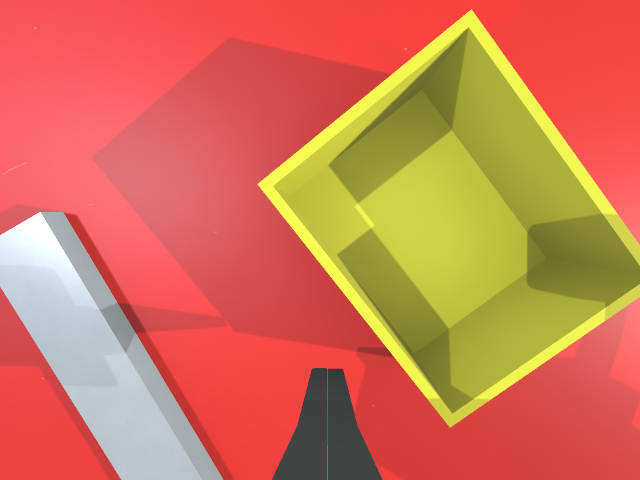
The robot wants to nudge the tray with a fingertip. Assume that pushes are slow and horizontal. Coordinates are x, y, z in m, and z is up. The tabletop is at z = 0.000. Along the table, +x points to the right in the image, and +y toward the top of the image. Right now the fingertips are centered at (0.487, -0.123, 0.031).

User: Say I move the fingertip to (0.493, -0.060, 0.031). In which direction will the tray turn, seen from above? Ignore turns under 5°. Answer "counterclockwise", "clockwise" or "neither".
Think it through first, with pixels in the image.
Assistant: The push goes from (327, 371) to (340, 231).
In the image, it goes mostly up.
The center of mass is at (428, 228). Projected to the push's height, it's at (439, 229).
The push's line passes left of the center of mass.
Pushing up, left of the center of mass, turns it clockwise.
Answer: clockwise

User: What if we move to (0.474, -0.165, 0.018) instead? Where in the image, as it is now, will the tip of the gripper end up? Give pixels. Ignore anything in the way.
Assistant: (301, 437)
